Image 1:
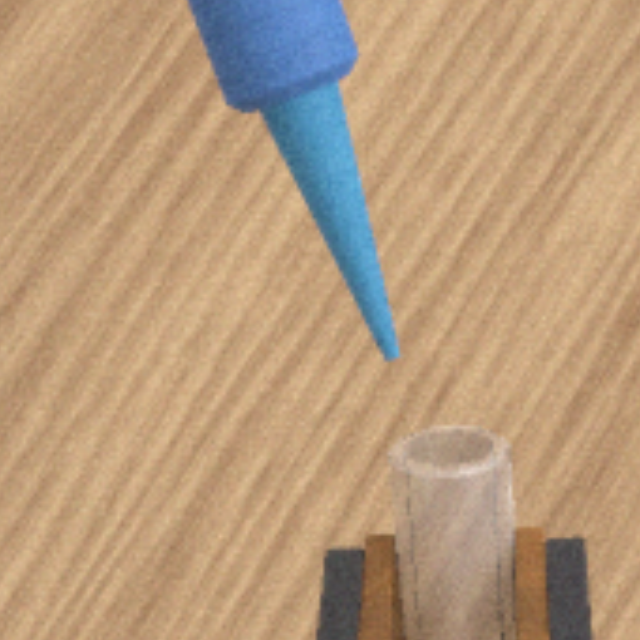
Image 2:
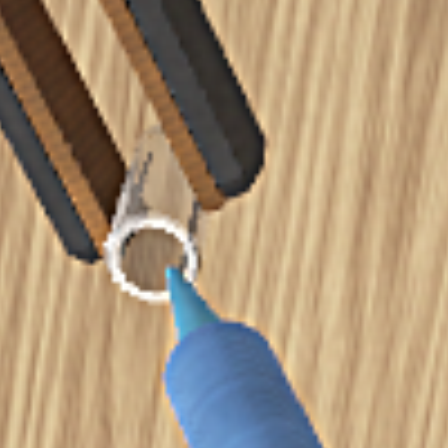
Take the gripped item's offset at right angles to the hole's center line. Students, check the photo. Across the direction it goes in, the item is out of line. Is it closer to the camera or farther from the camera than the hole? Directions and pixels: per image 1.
Closer
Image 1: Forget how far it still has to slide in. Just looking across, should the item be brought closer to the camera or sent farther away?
farther away
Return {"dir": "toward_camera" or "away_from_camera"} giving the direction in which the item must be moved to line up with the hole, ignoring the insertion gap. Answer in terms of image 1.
{"dir": "away_from_camera"}
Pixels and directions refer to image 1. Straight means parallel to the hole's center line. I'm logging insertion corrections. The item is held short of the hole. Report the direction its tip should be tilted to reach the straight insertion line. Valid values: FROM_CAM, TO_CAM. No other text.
FROM_CAM
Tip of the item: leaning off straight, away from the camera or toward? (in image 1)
Toward
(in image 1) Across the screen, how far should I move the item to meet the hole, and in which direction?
3.6 mm to the right
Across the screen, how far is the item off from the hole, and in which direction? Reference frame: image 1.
3.6 mm to the left
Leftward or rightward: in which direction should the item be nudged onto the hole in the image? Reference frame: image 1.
Rightward
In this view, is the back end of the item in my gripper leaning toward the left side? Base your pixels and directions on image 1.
Yes
